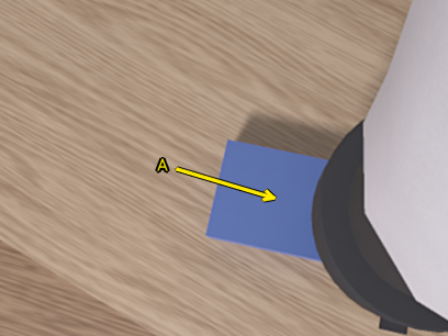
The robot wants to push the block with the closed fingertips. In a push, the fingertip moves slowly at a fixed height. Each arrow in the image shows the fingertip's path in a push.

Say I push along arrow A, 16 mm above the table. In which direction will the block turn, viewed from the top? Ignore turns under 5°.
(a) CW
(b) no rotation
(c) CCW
b
